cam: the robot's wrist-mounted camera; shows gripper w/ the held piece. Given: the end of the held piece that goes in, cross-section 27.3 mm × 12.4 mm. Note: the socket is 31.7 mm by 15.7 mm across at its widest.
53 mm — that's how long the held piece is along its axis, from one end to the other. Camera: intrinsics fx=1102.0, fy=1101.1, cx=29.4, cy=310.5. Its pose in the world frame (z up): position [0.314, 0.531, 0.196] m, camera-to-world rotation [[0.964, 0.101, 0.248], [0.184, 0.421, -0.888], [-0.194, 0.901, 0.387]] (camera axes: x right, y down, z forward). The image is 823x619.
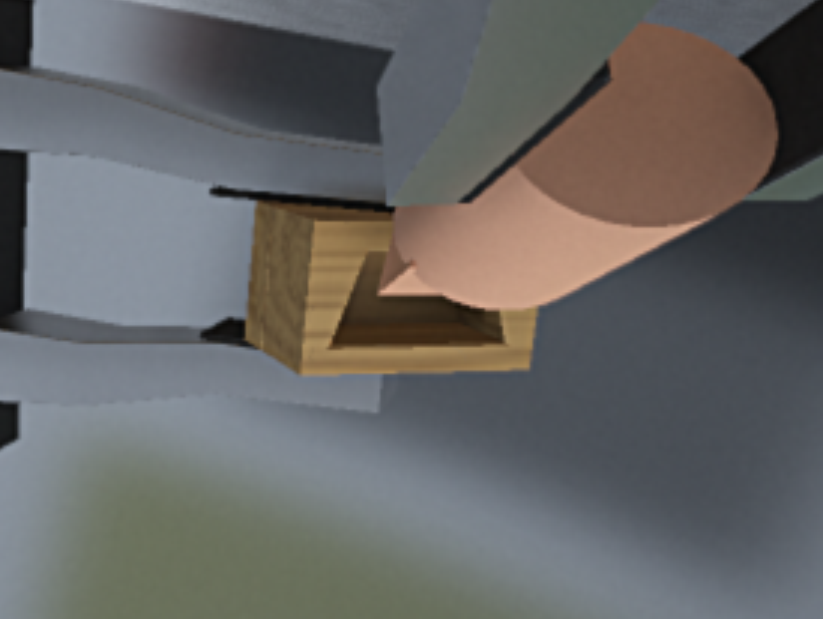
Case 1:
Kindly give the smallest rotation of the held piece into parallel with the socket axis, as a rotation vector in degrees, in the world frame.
[24, -3, -16]

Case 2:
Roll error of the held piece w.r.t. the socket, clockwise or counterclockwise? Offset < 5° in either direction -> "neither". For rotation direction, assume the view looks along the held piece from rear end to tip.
neither

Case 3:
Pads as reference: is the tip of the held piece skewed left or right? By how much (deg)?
0°

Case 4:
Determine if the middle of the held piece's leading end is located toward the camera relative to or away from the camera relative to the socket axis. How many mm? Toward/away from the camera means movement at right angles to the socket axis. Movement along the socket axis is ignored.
toward, 2.8 mm

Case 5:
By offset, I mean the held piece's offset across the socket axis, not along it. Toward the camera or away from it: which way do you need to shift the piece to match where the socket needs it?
Away

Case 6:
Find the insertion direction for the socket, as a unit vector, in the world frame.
[0.02, -0.98, 0.20]

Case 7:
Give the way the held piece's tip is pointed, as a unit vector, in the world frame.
[0.29, -0.77, 0.57]

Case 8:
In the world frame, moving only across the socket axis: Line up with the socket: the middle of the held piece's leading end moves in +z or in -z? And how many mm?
+z, 8.1 mm

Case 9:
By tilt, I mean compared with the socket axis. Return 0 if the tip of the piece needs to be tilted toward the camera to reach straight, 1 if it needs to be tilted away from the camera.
0
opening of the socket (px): [426, 297]
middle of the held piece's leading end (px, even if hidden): [460, 256]
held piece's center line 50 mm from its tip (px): [625, 132]
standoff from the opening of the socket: 8.6 mm
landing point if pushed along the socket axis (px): [430, 247]
